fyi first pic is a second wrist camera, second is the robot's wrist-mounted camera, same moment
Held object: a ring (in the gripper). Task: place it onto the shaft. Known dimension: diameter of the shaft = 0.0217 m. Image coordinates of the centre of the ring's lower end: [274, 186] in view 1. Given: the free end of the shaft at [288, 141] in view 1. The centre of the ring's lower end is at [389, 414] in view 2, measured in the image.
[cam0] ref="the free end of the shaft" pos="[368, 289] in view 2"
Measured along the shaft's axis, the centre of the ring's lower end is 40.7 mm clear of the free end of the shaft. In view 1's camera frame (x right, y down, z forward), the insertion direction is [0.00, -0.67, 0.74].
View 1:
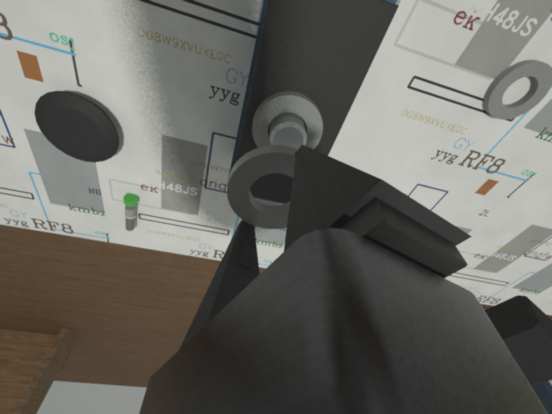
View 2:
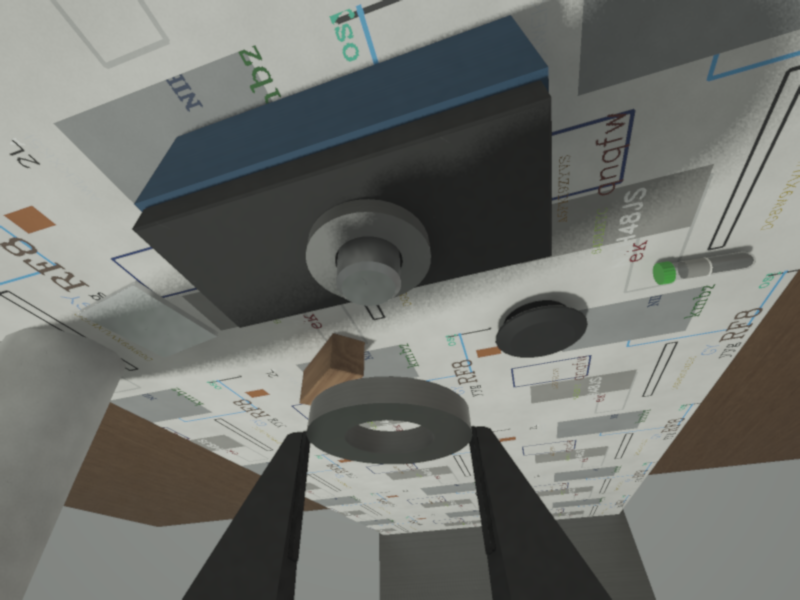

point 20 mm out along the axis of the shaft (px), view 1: [290, 159]
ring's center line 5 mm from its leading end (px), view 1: [275, 192]
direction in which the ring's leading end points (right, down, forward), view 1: [-0.03, -0.65, 0.76]
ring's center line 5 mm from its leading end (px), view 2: [389, 432]
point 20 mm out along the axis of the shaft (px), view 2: [367, 339]
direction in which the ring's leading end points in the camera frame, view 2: [0.01, -0.77, 0.64]
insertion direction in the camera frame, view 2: [-0.03, -0.77, 0.63]
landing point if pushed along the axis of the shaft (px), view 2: [386, 300]
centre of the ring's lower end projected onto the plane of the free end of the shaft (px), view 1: [274, 143]

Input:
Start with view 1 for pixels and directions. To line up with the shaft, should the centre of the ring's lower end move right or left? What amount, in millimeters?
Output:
right, 8 mm

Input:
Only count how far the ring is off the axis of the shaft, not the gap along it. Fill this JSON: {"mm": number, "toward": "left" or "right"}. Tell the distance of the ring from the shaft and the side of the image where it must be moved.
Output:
{"mm": 8, "toward": "right"}

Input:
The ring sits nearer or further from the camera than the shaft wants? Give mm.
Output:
Further, 1 mm.

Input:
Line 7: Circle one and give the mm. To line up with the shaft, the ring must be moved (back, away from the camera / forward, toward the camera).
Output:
Forward, toward the camera, 1 mm

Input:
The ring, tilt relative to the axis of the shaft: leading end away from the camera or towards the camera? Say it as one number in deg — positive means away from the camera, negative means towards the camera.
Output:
1

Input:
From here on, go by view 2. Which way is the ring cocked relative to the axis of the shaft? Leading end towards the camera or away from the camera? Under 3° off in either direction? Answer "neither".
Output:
neither
